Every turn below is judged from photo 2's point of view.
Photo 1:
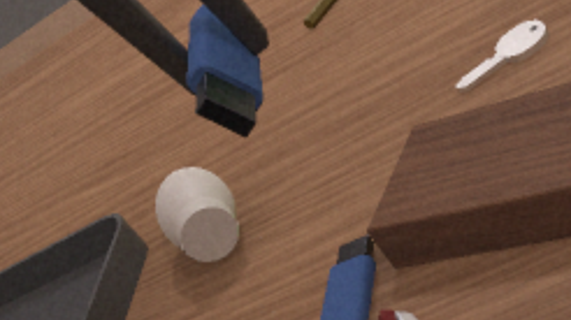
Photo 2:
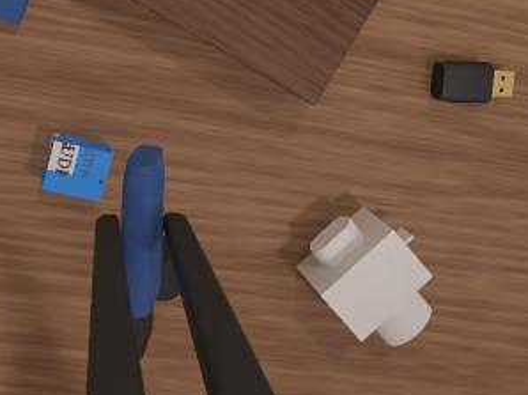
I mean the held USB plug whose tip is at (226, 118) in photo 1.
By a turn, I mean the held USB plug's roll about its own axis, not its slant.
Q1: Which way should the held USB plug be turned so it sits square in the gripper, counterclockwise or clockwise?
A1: Counterclockwise
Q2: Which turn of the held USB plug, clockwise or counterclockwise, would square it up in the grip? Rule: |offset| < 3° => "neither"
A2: Counterclockwise
